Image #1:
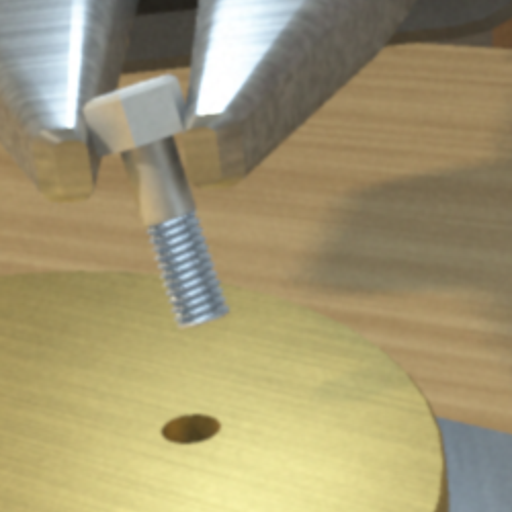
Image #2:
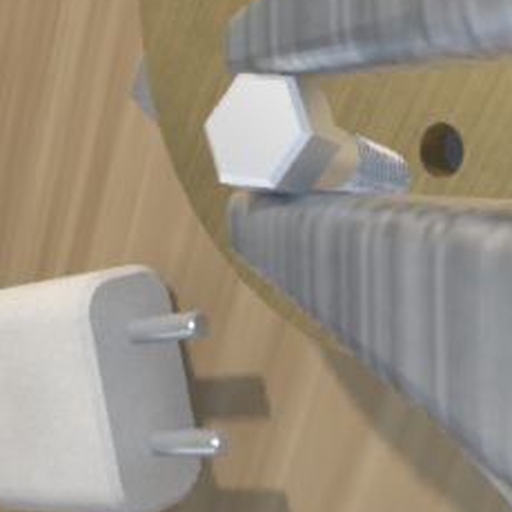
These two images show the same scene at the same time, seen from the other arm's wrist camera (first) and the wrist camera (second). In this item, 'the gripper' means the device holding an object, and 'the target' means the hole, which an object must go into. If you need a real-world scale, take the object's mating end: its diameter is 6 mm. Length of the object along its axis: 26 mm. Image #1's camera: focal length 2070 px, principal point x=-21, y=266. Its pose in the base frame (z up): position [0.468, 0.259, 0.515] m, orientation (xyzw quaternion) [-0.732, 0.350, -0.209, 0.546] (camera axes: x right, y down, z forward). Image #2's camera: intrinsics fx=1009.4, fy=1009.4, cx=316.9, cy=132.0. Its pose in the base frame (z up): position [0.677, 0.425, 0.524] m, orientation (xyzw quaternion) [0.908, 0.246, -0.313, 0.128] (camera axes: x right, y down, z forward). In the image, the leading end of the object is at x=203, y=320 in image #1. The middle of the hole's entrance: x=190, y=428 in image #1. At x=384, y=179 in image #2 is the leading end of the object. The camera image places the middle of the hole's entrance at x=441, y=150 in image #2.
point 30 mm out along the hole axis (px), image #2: x=236, y=157
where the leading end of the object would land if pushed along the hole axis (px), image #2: x=455, y=174
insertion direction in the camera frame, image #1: [0.16, 0.90, 0.41]
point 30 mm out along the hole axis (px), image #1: x=154, y=170
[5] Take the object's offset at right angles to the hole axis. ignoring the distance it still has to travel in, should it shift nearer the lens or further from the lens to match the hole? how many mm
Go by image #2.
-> further from the lens, 1.8 mm
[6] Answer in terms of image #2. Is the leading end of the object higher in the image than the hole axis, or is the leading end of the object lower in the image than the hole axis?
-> lower
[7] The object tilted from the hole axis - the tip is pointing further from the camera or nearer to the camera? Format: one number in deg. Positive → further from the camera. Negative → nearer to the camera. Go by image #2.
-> 17
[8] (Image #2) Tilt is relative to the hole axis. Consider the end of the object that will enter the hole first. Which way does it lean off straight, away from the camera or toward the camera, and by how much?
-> Away from the camera, 17°
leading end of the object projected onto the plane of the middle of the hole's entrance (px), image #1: x=217, y=418
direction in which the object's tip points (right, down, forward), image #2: [0.48, 0.20, 0.85]
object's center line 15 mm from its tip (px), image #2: x=314, y=151
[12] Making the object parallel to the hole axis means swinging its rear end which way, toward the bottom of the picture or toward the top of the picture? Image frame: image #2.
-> down
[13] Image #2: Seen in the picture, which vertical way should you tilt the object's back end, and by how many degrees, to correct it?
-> Down, 11°
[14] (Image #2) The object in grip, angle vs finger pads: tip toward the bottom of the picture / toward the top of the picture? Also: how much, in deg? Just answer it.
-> 12° down
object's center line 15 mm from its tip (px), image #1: x=159, y=185
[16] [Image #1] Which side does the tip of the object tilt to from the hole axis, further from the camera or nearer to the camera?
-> nearer
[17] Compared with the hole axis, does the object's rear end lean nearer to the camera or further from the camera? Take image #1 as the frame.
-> further
